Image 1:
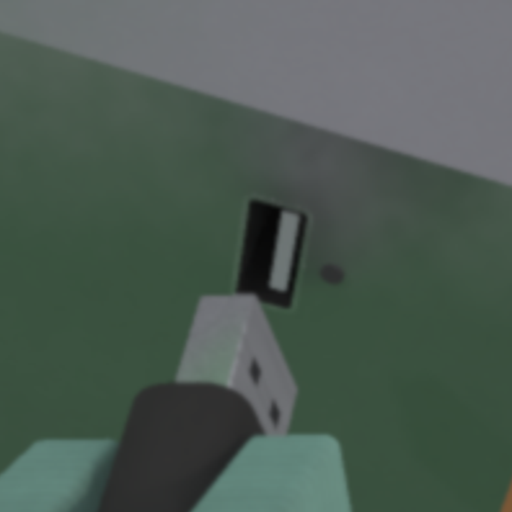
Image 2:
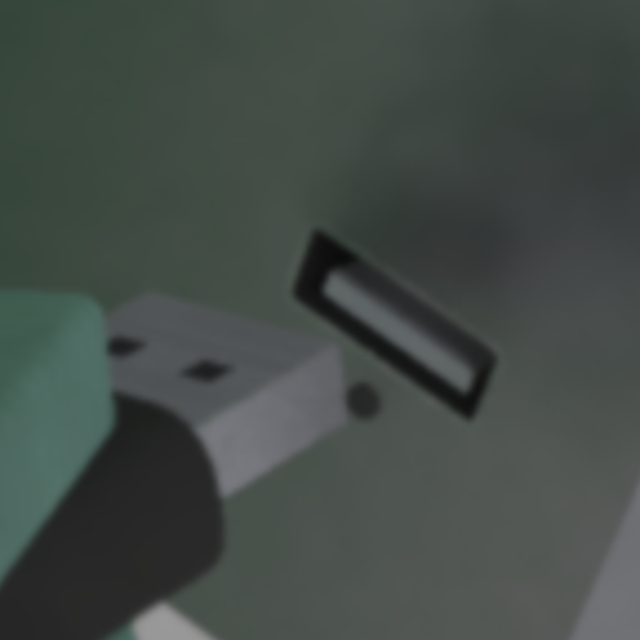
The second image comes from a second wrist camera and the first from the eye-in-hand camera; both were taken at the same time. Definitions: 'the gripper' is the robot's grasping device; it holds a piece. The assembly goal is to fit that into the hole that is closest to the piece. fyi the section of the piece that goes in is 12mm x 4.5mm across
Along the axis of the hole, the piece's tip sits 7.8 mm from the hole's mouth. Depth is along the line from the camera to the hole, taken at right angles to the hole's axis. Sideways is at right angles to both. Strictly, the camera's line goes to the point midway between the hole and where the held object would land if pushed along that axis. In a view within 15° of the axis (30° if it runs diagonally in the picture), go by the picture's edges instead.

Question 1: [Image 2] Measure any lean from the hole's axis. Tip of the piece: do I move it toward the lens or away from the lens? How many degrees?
Away from the lens, 3°

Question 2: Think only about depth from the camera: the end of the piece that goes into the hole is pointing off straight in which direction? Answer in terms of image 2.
Toward the camera

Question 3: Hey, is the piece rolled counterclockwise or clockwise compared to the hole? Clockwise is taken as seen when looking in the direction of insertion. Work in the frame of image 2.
Counterclockwise

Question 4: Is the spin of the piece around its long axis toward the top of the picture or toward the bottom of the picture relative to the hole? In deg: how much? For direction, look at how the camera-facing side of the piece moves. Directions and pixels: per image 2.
Up, 23°

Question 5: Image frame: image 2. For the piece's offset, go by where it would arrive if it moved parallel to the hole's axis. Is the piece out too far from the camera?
Yes

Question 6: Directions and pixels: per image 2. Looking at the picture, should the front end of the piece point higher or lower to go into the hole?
lower

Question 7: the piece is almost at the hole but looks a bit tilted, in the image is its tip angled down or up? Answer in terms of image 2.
its tip is angled up.
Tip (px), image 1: [251, 343]
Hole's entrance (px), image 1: [270, 255]
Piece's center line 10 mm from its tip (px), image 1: [226, 434]
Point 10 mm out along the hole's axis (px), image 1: [238, 338]
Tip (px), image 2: [249, 355]
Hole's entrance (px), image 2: [393, 324]
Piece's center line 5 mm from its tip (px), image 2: [178, 395]
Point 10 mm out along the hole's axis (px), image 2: [266, 390]
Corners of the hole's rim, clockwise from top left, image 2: [315, 224], [500, 354], [472, 424], [290, 295]
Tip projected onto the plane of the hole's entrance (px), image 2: [348, 305]
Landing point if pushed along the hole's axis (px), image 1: [275, 279]

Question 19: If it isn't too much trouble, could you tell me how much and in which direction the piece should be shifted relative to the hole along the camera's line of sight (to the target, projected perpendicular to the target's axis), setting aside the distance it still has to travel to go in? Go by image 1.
2.7 mm toward the camera

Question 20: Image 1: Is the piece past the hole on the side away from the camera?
Yes
